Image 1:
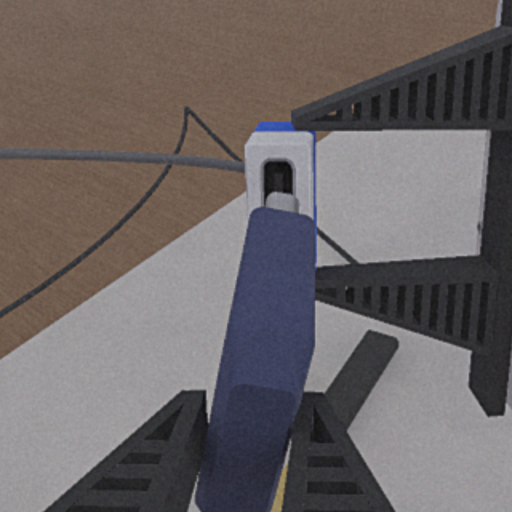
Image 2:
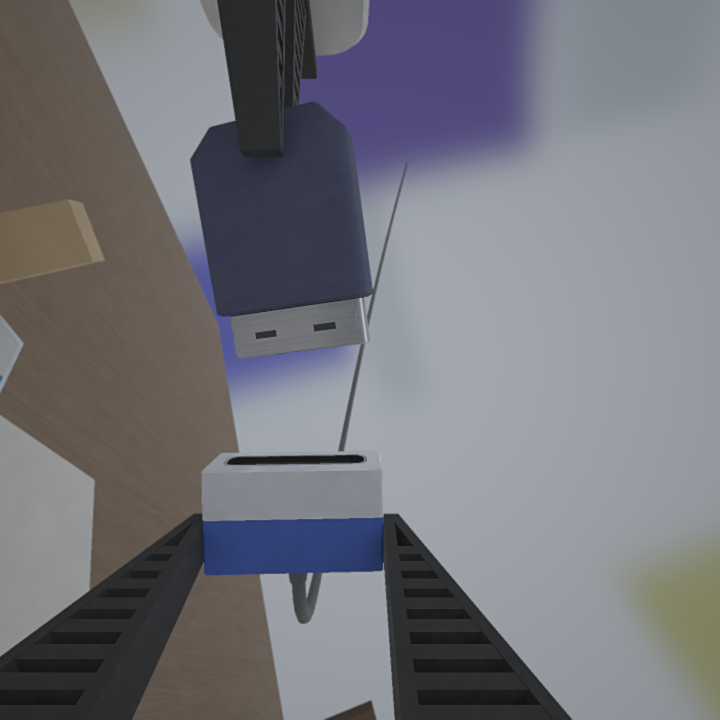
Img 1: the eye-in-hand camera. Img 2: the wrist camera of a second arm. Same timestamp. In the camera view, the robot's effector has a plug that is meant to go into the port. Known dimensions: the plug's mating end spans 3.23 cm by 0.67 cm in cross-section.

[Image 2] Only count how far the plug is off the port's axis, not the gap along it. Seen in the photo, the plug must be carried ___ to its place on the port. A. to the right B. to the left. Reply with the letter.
B
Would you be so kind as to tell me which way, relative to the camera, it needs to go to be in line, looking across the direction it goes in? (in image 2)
Away from the camera
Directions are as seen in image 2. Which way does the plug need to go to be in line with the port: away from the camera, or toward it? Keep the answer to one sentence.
It needs to go away from the camera.
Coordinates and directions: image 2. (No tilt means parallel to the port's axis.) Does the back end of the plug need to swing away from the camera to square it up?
Yes
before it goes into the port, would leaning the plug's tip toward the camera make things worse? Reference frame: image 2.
no
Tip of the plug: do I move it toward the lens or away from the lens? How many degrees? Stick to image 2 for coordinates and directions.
Toward the lens, 2°
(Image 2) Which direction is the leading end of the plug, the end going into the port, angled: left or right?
right
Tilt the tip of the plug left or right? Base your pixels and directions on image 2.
Left
